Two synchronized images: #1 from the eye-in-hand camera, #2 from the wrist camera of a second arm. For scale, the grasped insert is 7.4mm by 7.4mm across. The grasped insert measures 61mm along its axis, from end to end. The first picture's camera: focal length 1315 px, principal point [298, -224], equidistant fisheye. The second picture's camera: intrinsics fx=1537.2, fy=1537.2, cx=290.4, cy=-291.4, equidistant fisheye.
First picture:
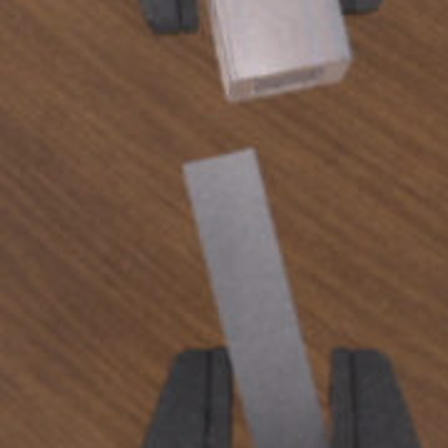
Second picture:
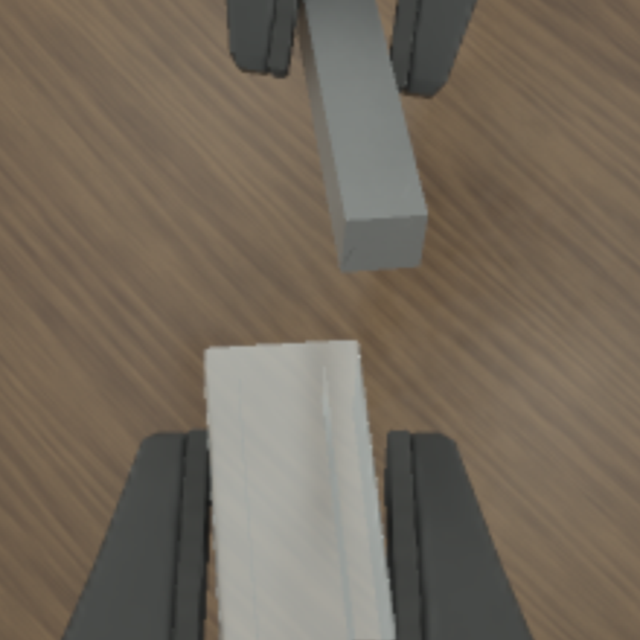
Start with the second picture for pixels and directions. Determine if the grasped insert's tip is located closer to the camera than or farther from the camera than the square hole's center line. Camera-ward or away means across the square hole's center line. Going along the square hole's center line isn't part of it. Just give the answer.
closer
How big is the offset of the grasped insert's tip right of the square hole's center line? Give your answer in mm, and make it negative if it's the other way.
10.6
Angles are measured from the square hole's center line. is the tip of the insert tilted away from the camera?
no
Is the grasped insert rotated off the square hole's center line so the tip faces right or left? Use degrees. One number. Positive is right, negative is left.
2.5
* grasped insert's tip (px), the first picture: [218, 158]
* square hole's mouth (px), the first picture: [288, 81]
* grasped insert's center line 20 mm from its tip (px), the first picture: [264, 343]
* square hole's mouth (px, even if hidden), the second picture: [280, 381]
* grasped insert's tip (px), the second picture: [383, 244]
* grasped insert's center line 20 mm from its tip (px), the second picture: [351, 91]
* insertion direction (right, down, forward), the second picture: [0.08, 0.57, -0.82]
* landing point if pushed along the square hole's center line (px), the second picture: [395, 320]
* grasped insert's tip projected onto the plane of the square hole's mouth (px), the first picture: [202, 82]
